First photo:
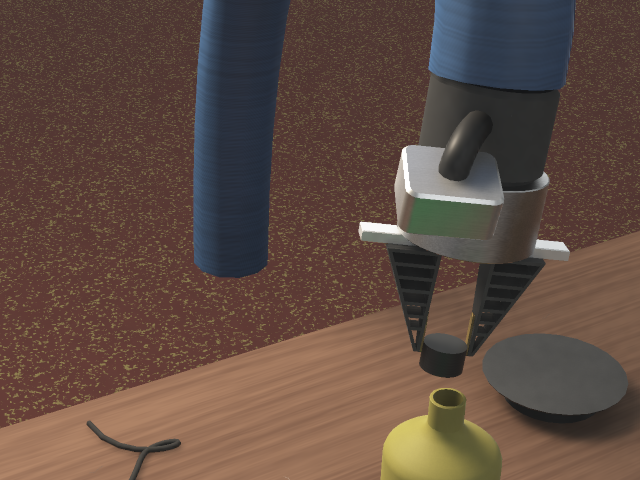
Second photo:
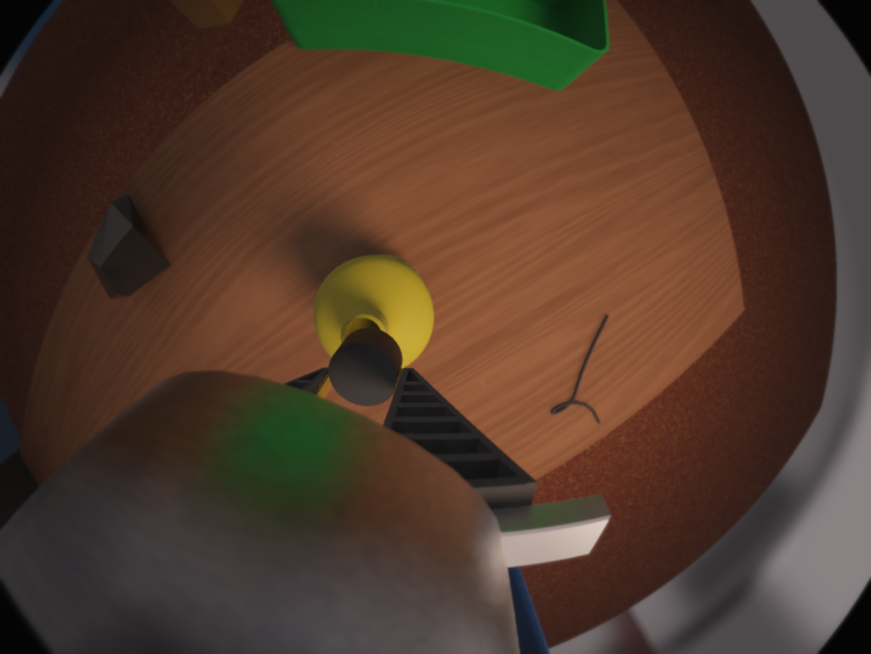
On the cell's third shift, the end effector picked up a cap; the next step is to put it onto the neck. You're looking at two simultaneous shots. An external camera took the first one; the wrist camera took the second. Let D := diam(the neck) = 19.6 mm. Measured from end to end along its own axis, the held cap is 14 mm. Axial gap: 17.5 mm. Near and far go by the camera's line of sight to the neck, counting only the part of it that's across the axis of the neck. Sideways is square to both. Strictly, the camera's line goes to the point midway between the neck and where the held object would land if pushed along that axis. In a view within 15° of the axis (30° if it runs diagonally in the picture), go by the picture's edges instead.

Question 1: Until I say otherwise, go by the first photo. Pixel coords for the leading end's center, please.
(440, 367)
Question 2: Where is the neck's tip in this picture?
(448, 397)
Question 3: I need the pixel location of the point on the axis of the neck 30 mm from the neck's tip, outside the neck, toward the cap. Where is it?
(452, 350)
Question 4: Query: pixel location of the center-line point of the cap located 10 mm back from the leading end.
(444, 350)
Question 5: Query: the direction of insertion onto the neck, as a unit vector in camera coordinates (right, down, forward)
[-0.03, 0.89, 0.46]
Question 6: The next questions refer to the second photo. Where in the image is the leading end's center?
(371, 357)
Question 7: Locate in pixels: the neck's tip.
(363, 336)
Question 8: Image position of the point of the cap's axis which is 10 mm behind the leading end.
(365, 370)
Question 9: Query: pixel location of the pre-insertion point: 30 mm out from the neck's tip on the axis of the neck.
(351, 361)
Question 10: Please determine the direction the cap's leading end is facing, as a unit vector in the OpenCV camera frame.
[0.01, -0.33, 0.94]
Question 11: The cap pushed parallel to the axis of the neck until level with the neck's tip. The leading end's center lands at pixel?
(375, 343)
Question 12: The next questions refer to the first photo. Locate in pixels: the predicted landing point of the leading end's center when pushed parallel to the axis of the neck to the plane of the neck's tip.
(438, 394)
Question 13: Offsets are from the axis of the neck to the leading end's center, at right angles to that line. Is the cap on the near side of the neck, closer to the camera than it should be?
No
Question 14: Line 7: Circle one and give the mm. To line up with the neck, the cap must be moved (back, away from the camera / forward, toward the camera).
Forward, toward the camera, 2.1 mm
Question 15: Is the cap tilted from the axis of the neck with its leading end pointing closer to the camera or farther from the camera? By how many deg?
7 degrees closer
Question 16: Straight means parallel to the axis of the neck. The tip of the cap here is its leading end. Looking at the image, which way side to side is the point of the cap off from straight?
Left
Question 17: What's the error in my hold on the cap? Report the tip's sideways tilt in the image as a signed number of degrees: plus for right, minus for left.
-5°
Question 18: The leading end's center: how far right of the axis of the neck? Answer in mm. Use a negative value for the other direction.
-5.4
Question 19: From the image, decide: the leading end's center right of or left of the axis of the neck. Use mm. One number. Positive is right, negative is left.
-5.4
